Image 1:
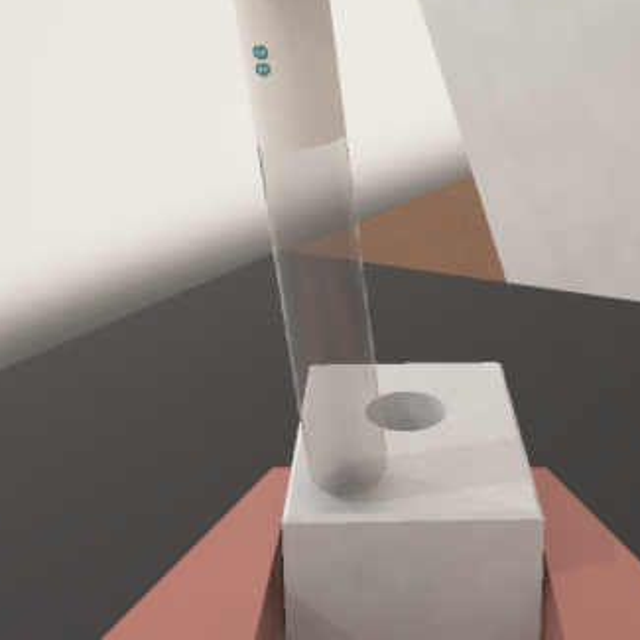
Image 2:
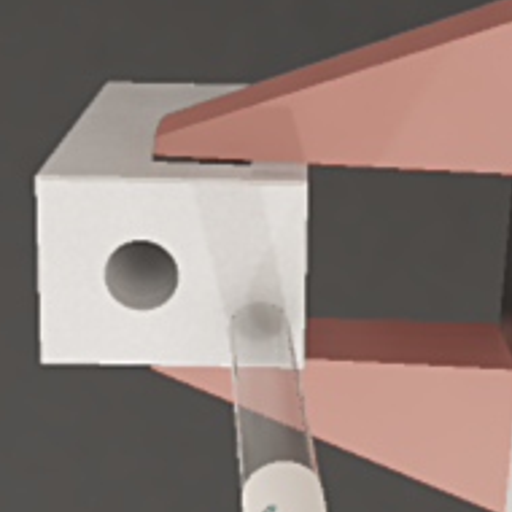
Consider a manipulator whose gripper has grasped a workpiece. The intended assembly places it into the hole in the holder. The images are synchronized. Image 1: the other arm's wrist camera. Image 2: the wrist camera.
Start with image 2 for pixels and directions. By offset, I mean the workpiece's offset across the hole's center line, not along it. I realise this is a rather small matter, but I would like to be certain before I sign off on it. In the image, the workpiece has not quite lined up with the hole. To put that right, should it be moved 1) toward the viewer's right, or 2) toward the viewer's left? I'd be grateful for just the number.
2
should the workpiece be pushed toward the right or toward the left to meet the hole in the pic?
toward the left
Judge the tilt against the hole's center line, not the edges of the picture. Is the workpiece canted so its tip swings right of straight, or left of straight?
Left
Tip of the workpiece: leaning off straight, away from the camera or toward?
Toward
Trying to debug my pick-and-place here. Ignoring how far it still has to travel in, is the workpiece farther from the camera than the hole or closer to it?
Farther
